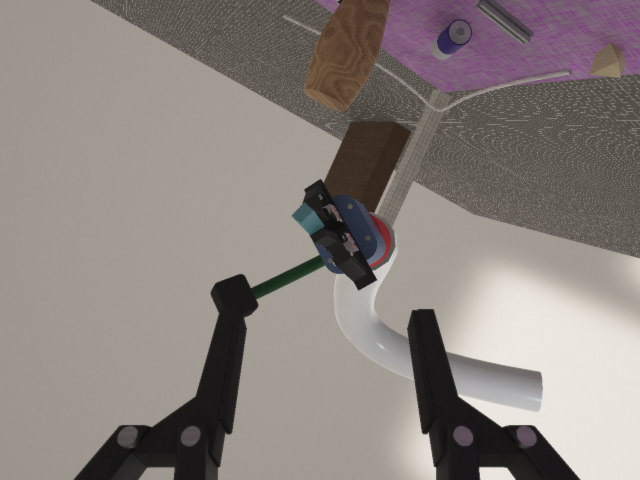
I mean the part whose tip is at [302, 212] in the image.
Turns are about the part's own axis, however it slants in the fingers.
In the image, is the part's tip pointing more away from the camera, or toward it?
Toward
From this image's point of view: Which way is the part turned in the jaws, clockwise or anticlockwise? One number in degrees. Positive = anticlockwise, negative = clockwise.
19
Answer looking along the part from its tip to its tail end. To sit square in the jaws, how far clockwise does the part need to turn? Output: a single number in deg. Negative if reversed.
19
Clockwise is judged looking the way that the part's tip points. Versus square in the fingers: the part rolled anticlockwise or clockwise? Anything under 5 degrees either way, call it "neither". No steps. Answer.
Clockwise
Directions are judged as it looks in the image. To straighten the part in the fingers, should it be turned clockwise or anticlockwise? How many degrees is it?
19 degrees clockwise
